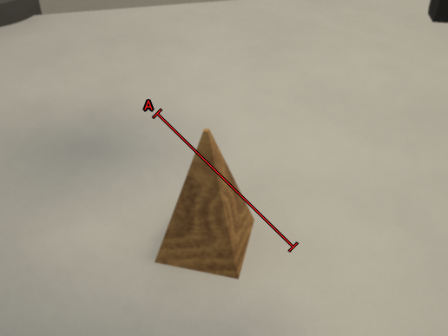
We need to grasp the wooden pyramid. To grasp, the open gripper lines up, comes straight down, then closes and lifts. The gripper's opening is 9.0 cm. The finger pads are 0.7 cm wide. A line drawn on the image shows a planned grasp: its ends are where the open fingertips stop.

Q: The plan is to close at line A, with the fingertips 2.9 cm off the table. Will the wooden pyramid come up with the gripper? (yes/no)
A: no
